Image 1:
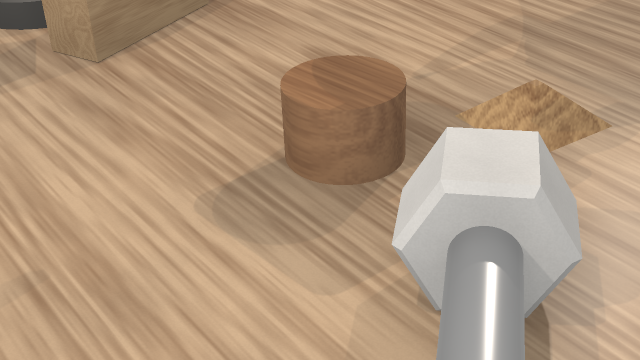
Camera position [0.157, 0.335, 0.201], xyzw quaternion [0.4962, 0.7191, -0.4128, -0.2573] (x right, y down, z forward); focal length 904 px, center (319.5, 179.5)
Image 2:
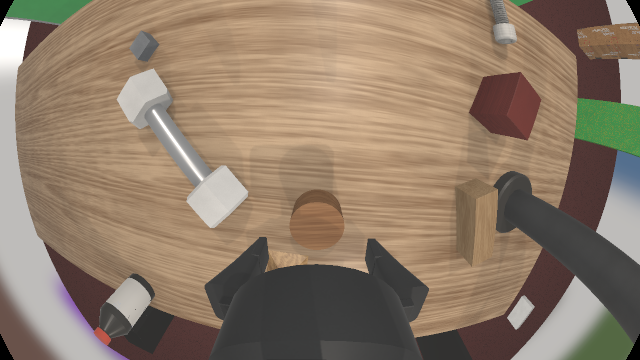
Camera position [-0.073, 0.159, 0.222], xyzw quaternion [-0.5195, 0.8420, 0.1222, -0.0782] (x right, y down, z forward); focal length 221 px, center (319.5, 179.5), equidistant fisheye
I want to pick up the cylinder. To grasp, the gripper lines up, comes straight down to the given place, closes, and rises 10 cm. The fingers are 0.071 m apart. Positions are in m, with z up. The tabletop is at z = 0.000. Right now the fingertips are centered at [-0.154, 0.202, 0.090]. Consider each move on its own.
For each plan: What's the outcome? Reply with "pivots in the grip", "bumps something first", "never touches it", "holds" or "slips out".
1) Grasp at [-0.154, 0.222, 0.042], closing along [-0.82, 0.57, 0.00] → never touches it
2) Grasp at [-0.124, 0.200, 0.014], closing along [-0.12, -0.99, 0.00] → never touches it
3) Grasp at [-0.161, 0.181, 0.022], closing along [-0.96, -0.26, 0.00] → slips out
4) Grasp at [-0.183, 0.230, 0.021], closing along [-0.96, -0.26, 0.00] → slips out
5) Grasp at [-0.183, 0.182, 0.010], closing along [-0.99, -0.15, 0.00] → bumps something first
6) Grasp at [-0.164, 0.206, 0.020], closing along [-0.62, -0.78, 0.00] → holds
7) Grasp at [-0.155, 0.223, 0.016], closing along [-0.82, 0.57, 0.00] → holds
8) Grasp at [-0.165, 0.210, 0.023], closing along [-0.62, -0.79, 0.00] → holds
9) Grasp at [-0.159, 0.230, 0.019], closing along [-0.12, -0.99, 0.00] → bumps something first
